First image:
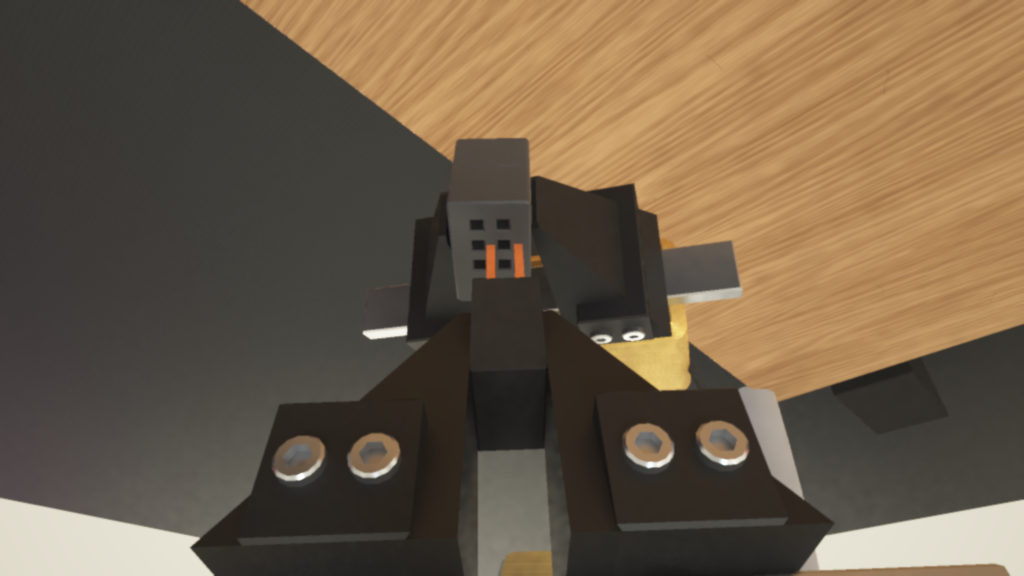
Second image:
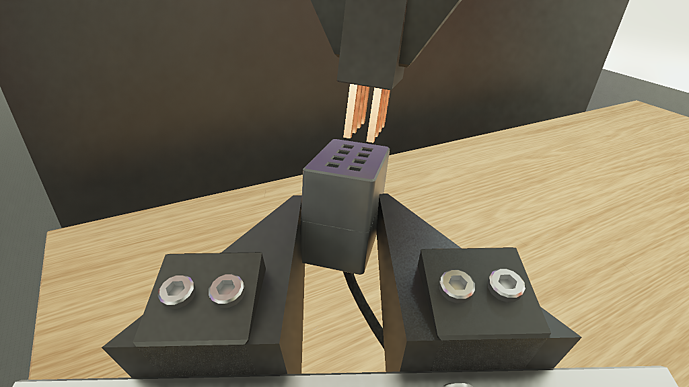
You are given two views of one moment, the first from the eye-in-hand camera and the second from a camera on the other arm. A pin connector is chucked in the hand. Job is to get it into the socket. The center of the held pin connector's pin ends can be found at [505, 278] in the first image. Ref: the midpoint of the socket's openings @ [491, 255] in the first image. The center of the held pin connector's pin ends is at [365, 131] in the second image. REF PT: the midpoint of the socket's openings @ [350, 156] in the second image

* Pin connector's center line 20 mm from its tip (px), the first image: [508, 356]
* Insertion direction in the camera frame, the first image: [0.01, -0.69, 0.73]
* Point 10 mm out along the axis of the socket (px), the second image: [354, 115]
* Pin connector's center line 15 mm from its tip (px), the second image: [375, 64]
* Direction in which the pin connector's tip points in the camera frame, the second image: [-0.12, 0.91, 0.40]
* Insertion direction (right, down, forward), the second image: [-0.08, 0.91, 0.40]
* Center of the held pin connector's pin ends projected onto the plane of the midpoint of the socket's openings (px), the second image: [362, 158]
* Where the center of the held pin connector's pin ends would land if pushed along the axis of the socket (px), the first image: [505, 256]
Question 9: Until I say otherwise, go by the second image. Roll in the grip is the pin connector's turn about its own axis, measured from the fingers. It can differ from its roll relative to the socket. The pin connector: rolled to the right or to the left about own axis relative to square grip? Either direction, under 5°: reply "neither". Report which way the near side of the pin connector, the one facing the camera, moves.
neither
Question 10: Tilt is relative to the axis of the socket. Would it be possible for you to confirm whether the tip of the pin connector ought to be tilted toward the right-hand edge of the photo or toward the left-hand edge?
It ought to be tilted toward the right-hand edge.
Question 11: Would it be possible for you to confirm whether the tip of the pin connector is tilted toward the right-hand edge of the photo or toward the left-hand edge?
It is tilted toward the left-hand edge.
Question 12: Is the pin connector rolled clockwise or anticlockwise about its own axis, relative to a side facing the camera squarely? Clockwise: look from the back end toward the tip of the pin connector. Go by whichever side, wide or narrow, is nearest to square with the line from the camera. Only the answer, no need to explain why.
Clockwise
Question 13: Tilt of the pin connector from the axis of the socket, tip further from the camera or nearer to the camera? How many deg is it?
0°
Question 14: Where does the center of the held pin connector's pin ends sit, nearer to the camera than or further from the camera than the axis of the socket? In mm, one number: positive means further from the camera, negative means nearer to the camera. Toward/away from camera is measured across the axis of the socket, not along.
-0.7
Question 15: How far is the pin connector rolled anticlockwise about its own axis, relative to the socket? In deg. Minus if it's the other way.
0
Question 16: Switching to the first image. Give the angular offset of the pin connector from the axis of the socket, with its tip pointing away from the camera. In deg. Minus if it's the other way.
1
